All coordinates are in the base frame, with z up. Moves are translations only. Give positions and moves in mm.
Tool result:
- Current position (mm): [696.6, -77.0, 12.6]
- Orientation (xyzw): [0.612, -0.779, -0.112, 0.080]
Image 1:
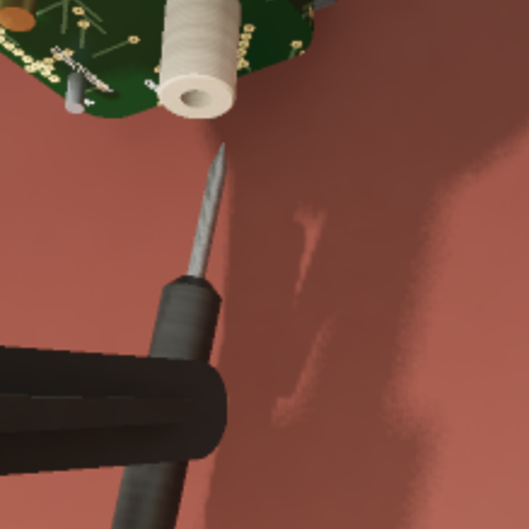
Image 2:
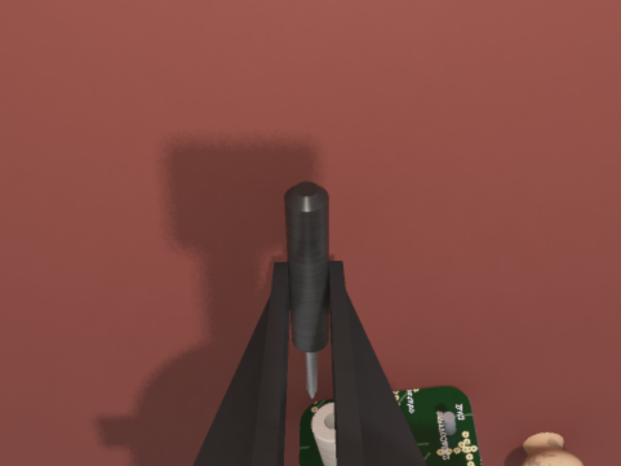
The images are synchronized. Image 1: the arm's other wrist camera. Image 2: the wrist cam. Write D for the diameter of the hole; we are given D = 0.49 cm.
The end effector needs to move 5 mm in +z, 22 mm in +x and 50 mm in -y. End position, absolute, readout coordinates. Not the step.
[718.6, -127.0, 17.6]
